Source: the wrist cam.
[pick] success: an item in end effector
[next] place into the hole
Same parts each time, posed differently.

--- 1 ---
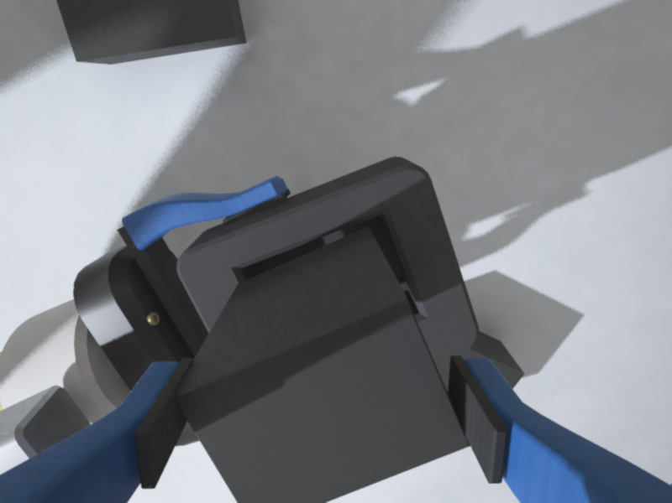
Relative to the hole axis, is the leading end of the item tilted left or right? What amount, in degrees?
0°
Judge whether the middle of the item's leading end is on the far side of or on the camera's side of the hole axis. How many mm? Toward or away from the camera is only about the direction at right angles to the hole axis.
0.5 mm to the far side
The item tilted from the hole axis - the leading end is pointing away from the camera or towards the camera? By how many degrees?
3° away
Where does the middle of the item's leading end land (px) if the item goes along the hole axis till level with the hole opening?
[323, 295]
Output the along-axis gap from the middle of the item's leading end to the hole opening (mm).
3.6

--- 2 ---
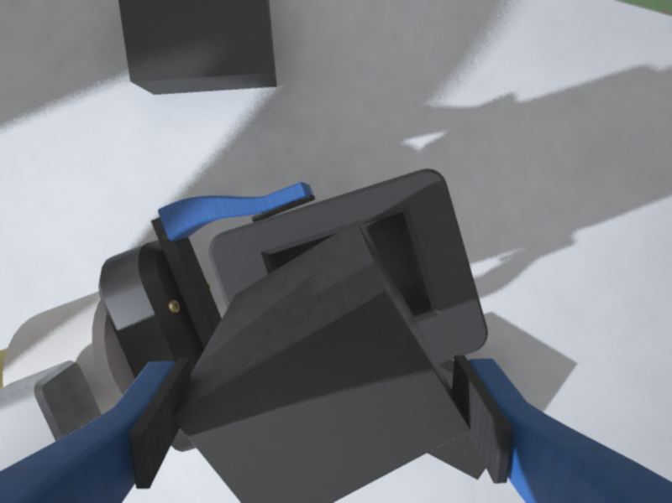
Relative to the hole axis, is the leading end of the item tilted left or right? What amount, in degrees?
2° right
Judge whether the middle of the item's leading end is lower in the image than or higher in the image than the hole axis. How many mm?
3.0 mm lower
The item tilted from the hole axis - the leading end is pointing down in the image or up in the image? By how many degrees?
8° up
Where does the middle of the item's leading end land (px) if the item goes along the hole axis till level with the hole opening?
[321, 292]
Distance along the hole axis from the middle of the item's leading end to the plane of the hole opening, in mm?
Can't tell exactly from nearly end-on: probably 7 to 25 mm. A side view would help.

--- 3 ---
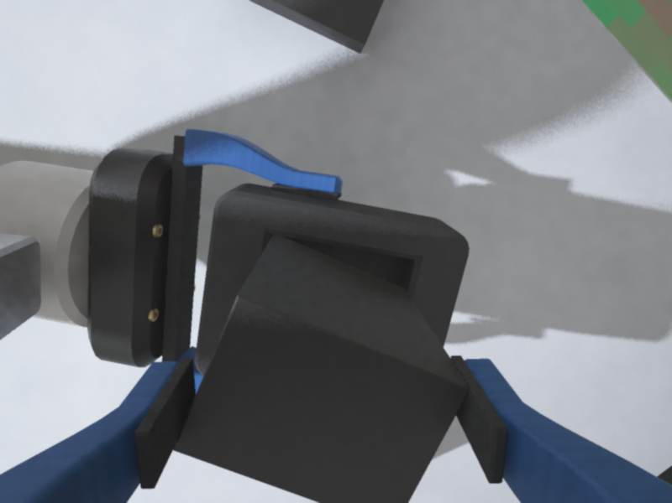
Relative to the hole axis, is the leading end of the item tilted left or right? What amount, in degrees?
1° left
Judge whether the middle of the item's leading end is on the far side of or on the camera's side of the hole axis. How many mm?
1.5 mm to the camera's side
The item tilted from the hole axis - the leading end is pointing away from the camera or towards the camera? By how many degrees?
2° away
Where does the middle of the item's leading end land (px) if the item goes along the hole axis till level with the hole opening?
[319, 296]
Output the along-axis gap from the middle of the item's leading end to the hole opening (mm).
8.9

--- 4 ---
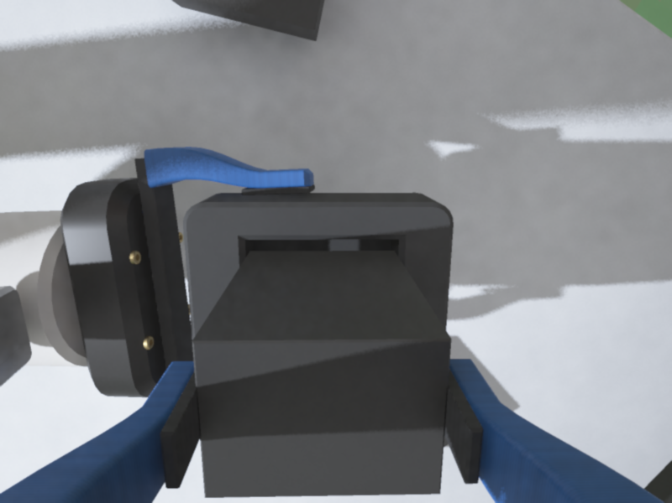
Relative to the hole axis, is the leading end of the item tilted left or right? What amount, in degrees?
0°
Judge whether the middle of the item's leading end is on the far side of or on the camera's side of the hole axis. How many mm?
0.0 mm
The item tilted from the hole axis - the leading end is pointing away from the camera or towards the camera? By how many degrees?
0°
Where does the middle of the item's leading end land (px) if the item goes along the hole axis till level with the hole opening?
[322, 295]
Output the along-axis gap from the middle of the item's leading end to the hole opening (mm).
3.5
